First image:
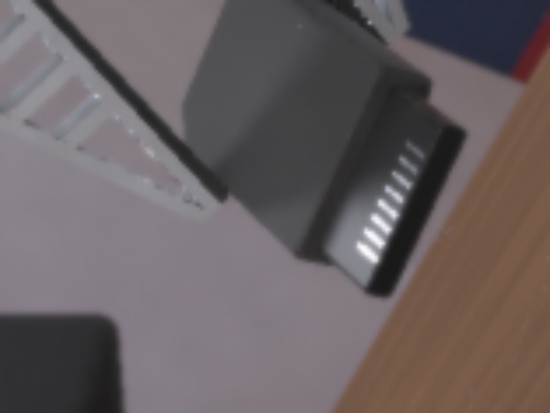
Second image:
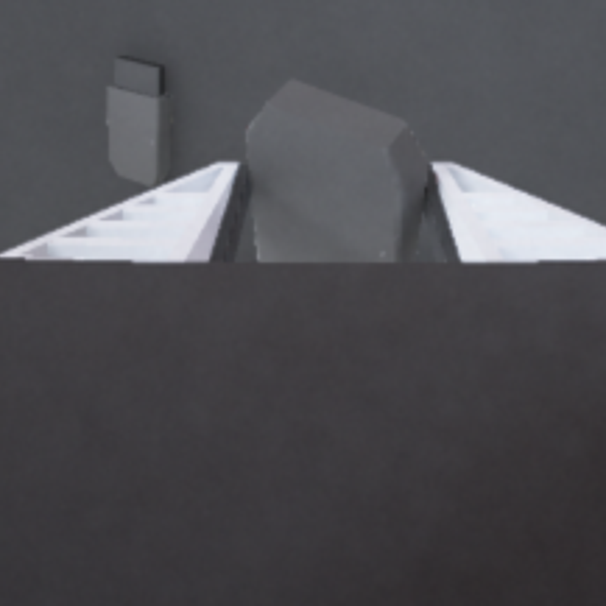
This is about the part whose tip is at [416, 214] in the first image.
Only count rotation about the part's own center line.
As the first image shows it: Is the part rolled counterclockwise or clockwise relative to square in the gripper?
counterclockwise
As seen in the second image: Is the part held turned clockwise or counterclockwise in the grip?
clockwise
